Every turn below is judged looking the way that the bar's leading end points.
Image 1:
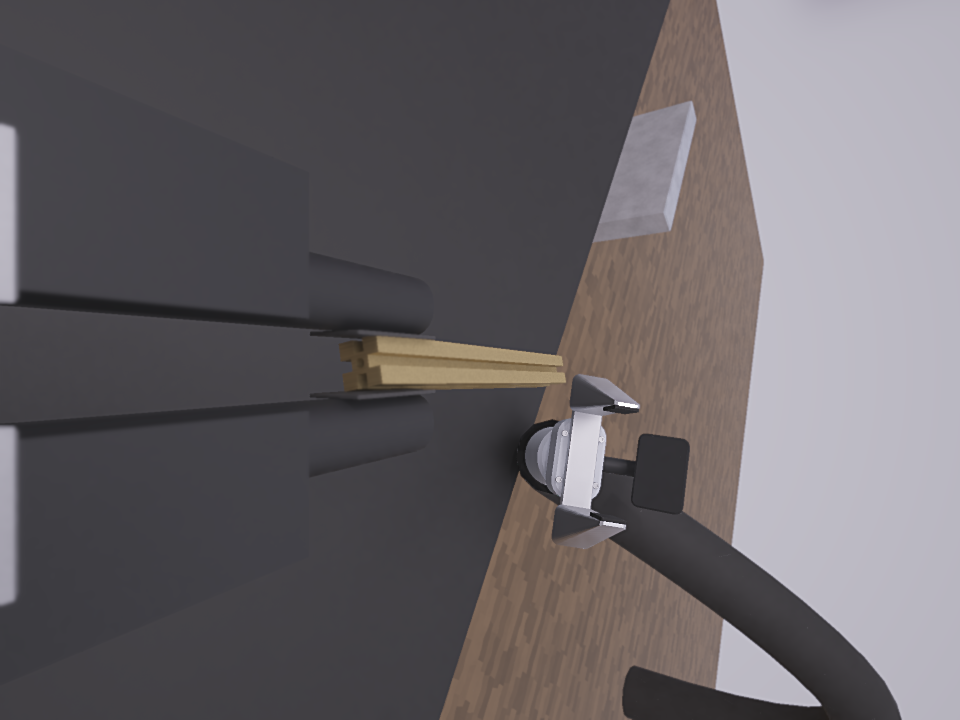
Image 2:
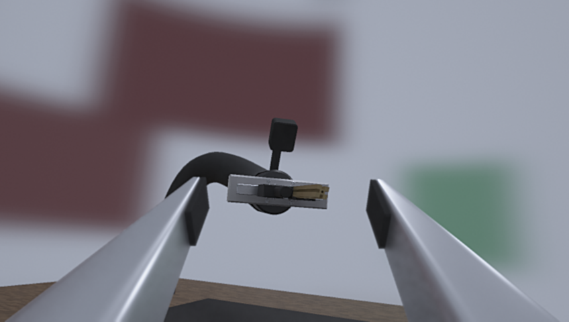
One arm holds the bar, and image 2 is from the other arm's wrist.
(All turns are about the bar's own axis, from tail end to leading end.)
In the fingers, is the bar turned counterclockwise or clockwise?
counterclockwise
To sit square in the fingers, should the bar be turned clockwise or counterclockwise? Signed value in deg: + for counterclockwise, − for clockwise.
-11
